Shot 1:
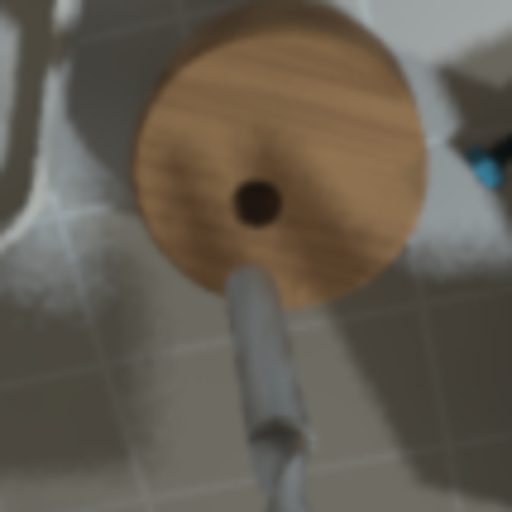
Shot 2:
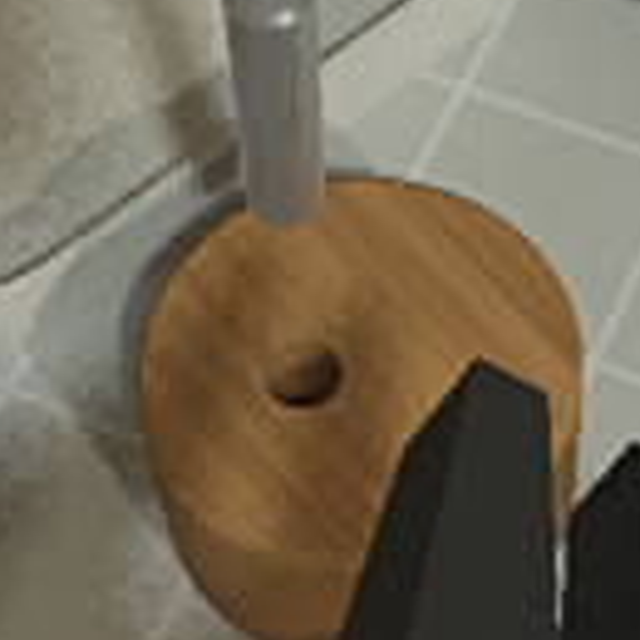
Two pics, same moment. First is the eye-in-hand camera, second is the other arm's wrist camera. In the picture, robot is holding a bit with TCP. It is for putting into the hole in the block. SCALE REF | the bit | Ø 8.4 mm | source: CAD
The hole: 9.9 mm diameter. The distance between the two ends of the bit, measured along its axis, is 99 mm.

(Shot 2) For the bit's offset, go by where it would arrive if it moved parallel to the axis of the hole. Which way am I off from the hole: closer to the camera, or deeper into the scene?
Closer to the camera.
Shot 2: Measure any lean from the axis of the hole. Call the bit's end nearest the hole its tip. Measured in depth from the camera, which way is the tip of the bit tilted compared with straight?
Away from the camera
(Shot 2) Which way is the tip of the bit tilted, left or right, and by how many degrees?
Left, 2 degrees
